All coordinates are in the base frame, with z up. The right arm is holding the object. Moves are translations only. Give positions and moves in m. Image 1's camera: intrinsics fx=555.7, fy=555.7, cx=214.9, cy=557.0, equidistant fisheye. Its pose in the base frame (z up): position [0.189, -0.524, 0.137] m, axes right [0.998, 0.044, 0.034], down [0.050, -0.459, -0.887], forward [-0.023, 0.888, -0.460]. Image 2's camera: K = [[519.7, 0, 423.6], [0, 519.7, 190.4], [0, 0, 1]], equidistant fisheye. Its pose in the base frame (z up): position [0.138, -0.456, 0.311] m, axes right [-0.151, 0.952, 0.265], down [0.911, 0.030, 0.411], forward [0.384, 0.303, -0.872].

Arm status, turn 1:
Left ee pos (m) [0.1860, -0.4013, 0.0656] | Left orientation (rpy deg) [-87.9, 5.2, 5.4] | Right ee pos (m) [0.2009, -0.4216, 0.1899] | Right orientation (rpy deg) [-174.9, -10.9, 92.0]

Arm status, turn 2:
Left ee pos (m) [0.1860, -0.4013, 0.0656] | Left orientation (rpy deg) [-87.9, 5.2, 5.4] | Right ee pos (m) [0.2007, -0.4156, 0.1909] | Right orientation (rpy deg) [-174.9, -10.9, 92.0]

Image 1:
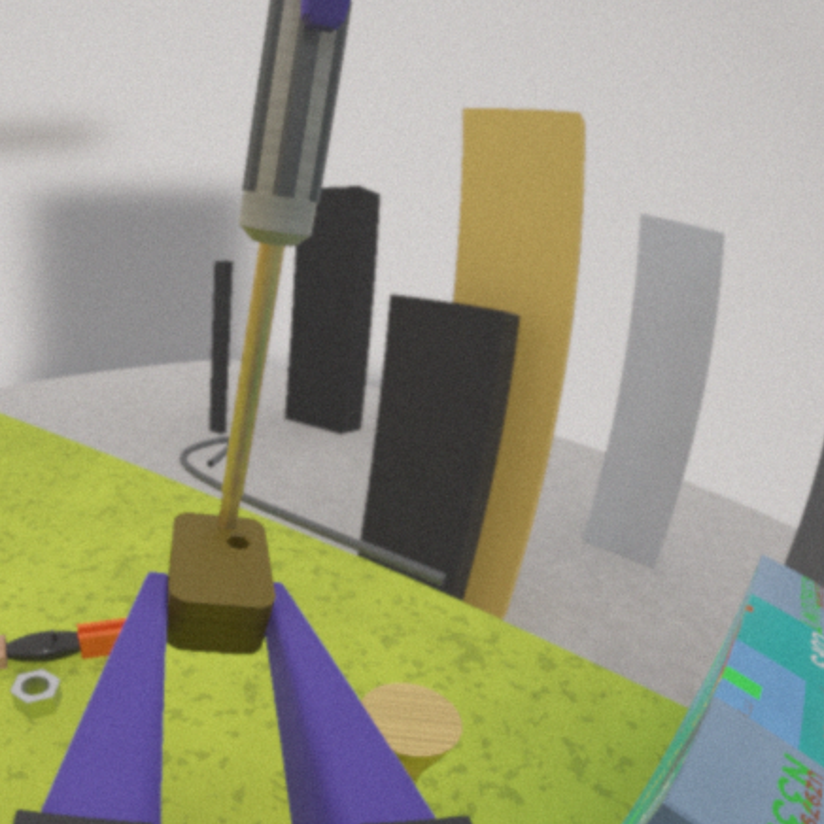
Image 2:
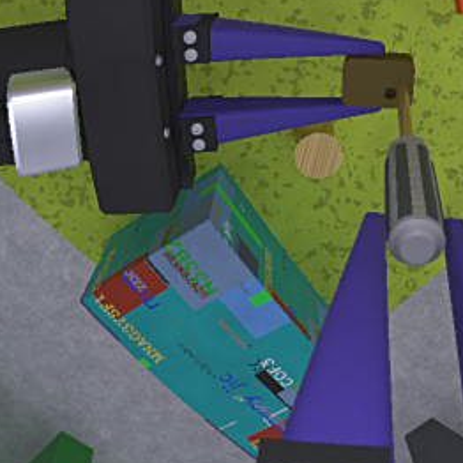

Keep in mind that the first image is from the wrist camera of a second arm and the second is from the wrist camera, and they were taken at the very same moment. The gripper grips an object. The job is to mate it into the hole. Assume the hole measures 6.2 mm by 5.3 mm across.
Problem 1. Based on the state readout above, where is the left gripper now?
[0.1860, -0.4013, 0.0656]
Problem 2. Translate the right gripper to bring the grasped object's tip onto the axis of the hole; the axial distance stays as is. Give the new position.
[0.2038, -0.4205, 0.1896]
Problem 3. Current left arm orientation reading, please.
[-87.9, 5.2, 5.4]
